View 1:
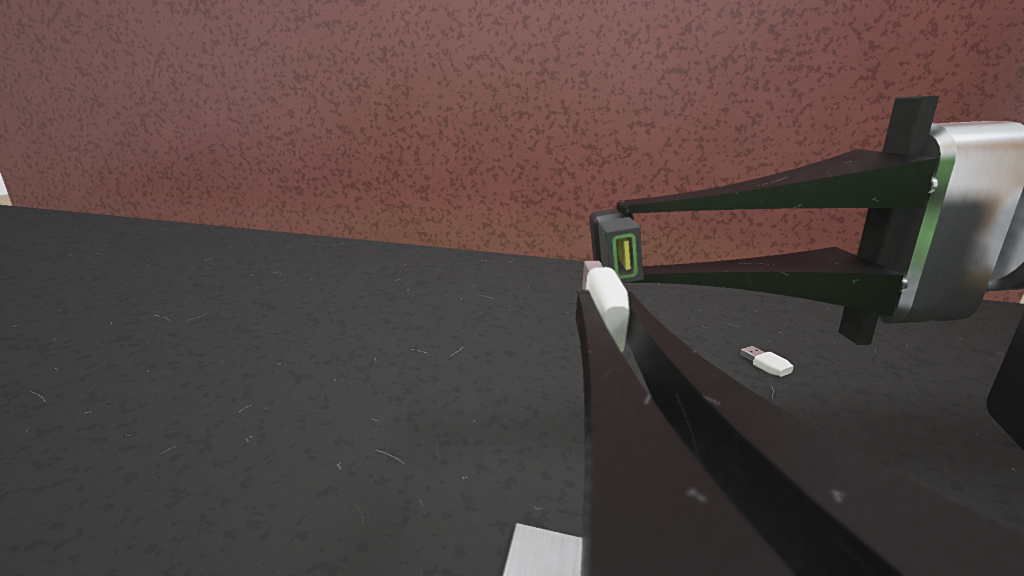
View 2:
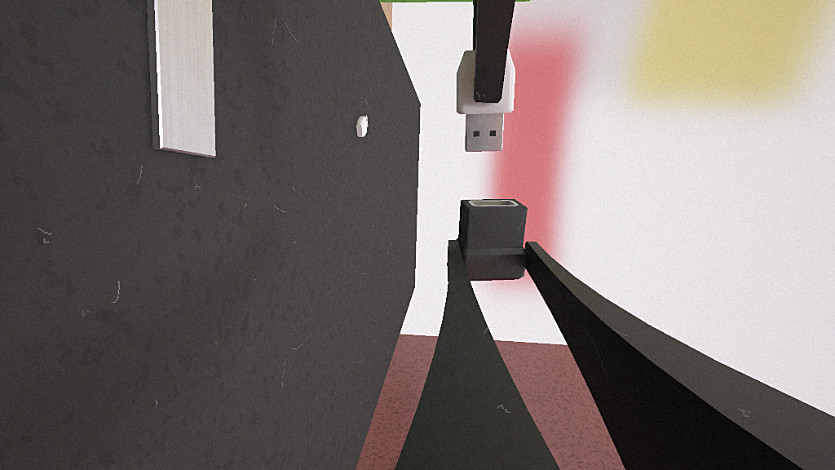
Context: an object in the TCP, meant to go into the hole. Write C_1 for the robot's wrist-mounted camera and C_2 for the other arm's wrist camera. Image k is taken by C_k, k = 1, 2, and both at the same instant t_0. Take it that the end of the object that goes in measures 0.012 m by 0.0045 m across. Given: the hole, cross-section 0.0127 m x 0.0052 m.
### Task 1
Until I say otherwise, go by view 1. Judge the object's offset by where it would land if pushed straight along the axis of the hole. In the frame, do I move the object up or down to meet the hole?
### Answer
up

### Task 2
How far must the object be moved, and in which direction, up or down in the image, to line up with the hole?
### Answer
2.5 mm up

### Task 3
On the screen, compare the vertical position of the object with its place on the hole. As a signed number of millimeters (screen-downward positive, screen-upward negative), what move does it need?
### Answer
-2.5 mm

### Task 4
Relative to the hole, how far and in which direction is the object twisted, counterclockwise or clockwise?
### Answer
It's twisted 10° clockwise.

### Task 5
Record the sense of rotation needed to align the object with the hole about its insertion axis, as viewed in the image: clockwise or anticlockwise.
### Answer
anticlockwise

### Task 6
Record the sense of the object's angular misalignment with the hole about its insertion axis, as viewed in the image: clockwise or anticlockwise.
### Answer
clockwise

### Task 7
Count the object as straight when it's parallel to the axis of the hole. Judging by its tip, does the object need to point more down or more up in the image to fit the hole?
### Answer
down

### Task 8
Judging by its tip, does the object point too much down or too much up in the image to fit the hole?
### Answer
up

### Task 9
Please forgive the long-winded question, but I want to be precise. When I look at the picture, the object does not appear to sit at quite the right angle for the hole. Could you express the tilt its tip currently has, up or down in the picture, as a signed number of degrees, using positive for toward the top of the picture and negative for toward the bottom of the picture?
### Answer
+3°

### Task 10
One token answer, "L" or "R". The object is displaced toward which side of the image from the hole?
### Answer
L

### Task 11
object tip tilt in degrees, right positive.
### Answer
-2
